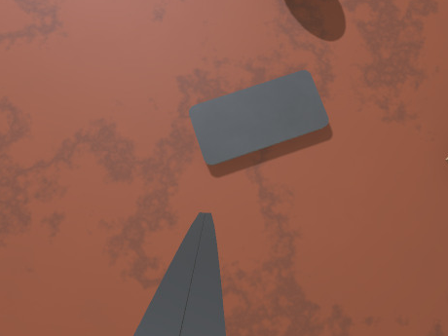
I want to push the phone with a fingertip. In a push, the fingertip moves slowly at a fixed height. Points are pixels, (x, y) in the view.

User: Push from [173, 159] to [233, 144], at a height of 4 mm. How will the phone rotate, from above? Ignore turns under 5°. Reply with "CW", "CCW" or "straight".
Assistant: CCW
